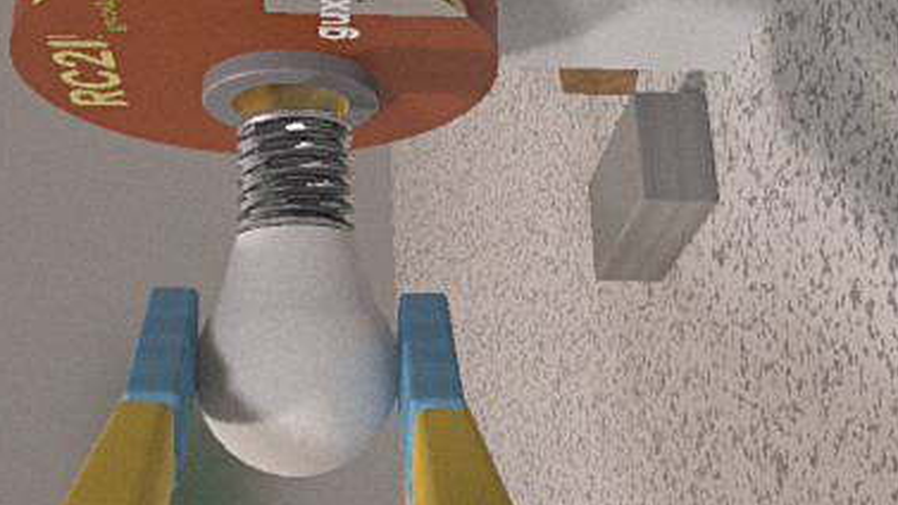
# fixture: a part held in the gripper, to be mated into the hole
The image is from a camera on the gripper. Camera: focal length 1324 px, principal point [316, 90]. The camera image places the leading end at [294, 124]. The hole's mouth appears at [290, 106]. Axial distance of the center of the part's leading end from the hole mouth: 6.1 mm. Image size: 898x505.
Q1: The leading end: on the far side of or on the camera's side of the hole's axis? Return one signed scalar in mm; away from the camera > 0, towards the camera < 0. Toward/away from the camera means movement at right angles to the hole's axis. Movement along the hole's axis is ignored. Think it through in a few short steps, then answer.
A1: Leading end at [294, 124], hole at [290, 106]
Gap along the axis ≈ 6.1 mm
Pushed straight in, it lands at [295, 85]
Its miss has a component of 21.1 px towards the camera
Scale that way ≈ 2.56 px/mm
Offset = 21.1 / 2.56 = 8.2 mm
Final answer: -8.2
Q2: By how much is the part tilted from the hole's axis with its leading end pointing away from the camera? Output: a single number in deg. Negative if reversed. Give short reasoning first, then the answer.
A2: If it were straight, the part would be seen about 69° from end-on
It's seen about 72° from end-on
Its rear end leans 72 - 69 = 3° away from the camera, so its leading end points towards the camera
Final answer: -3
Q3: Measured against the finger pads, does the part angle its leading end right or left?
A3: Left
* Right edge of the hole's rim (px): [349, 107]
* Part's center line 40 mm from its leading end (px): [297, 407]
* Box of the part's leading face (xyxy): [241, 107, 347, 140]
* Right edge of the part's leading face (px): [347, 124]
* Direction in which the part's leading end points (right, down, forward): [-0.01, -0.94, 0.34]
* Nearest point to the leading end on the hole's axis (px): [289, 144]
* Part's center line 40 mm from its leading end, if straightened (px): [286, 405]
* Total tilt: 4 degrees
